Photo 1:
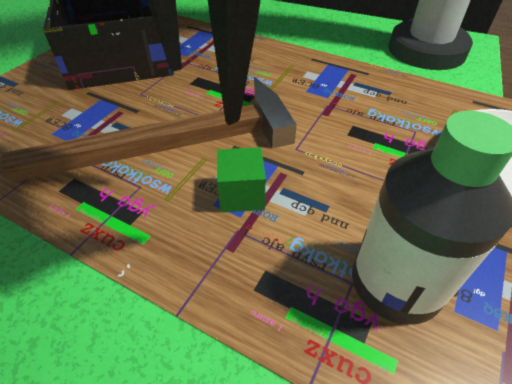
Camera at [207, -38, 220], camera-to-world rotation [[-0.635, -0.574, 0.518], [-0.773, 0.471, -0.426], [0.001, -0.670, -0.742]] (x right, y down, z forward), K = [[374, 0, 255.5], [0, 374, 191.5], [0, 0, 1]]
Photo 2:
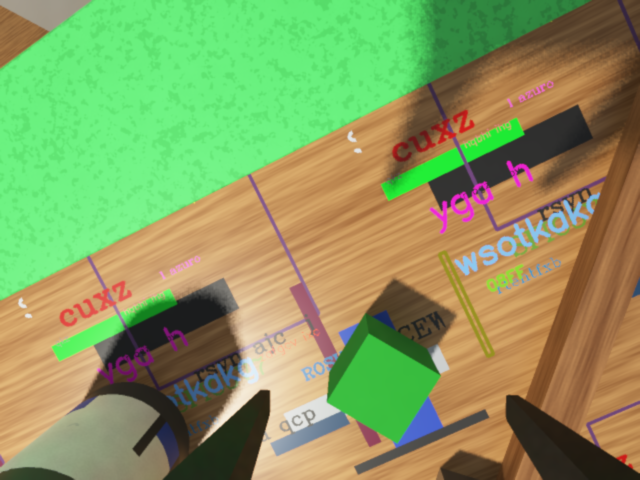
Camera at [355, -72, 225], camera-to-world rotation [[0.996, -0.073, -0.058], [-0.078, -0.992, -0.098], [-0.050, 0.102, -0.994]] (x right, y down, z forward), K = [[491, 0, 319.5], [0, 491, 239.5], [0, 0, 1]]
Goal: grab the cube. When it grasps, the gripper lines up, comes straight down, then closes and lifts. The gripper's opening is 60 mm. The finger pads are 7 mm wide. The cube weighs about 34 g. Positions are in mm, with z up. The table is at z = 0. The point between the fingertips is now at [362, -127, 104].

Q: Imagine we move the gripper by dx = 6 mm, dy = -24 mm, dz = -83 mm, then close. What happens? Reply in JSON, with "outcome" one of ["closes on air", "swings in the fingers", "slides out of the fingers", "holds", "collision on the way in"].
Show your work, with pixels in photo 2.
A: Open fingertips: [319, 371] and [459, 373]
Their height above the table: 21 mm
Way in: clear.
The fingers overlap it by 13 mm from their tips.
Width at the pads: 42 mm
Once gripped, the pads press on it about 10° from head-on.
Weight: about 34 g
Center of mass: [380, 373], 3 mm horizontally from the middle of where it's gripped
The pads can hold that.
Answer: {"outcome": "holds"}

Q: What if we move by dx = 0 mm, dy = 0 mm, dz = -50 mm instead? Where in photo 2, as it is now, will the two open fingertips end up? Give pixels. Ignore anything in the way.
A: [291, 341] and [459, 343]

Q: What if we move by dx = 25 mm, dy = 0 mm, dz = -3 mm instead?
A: [364, 390] and [598, 395]
